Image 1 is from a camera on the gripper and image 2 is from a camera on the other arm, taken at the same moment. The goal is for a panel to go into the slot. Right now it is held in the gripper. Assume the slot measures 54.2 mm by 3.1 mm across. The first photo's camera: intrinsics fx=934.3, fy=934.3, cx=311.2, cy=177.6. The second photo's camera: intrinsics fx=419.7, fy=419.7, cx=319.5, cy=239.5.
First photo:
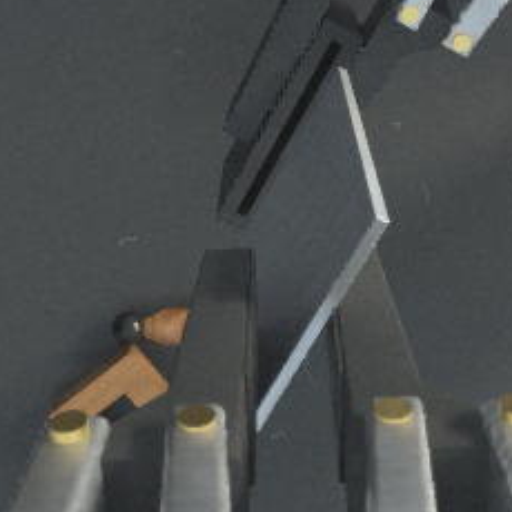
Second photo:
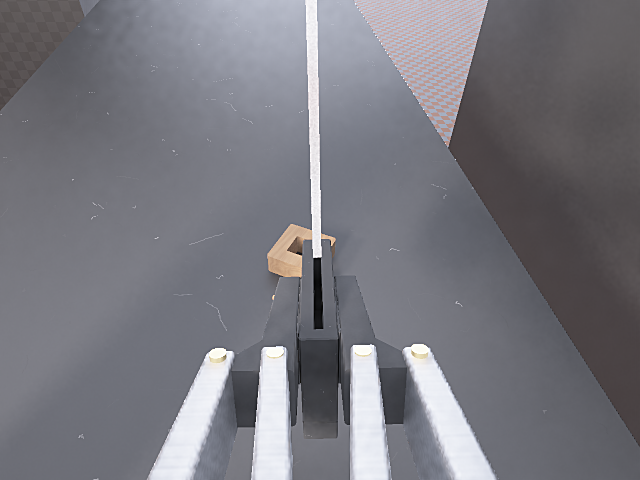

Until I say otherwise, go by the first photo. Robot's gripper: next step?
It's lined up and straight, so guide it straight in.

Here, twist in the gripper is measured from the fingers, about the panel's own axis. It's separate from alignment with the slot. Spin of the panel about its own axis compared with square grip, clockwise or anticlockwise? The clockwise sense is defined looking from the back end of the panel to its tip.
Clockwise
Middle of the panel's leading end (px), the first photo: (288, 164)
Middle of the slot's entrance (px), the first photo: (287, 131)
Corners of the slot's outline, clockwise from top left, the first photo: (332, 39), (342, 45), (245, 217), (235, 212)
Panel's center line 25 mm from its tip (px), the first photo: (289, 204)
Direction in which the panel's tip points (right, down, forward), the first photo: [-0.04, -0.36, 0.93]
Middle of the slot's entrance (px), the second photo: (317, 279)
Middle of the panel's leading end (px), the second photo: (316, 217)
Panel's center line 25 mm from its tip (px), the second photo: (314, 142)
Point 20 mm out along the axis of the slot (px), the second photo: (316, 229)
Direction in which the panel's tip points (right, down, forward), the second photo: [0.02, 0.88, 0.47]
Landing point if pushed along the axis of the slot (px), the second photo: (317, 279)
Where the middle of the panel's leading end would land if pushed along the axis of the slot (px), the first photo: (287, 131)
